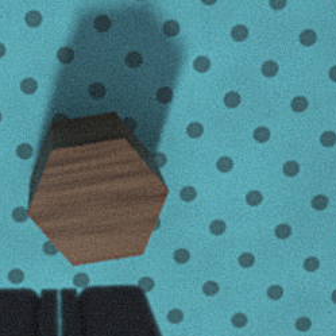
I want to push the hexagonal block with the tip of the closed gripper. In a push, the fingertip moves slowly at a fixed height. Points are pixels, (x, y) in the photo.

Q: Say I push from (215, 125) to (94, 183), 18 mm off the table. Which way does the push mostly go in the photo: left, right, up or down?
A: left

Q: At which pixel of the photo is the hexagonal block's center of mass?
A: (94, 184)

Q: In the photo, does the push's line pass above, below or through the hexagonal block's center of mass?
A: Through it

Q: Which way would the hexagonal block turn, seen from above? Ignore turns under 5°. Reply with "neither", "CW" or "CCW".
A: neither
